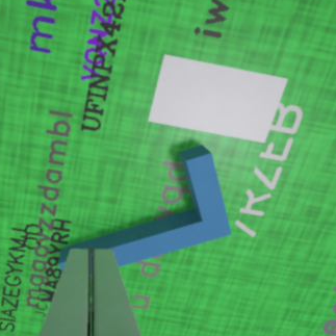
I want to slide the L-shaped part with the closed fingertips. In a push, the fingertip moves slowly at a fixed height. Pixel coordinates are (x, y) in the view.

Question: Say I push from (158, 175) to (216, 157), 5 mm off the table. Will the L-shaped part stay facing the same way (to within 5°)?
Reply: No.

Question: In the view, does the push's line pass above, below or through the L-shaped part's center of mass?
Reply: Above it

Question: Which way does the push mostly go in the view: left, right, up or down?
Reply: right
